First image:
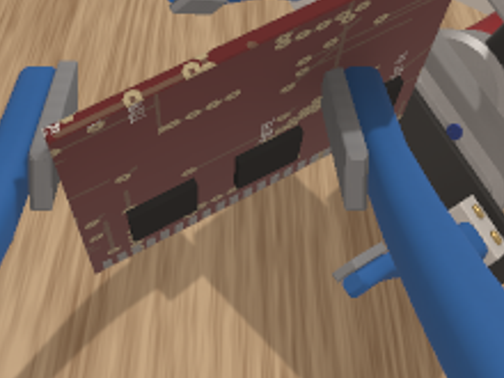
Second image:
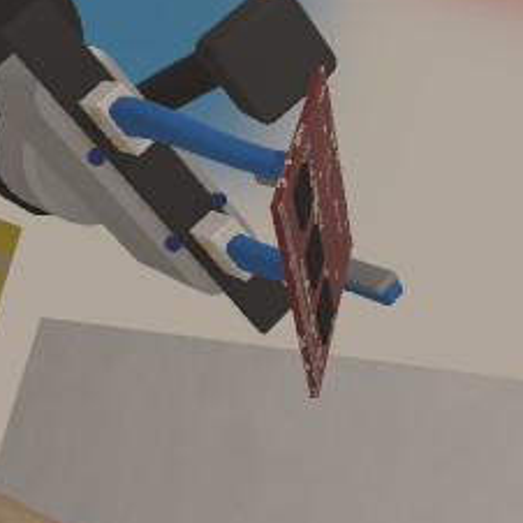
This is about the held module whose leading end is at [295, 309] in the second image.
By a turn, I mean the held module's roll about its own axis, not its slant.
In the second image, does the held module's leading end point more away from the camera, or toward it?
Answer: toward

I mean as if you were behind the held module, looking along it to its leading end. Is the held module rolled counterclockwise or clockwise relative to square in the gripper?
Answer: counterclockwise

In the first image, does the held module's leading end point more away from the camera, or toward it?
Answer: away
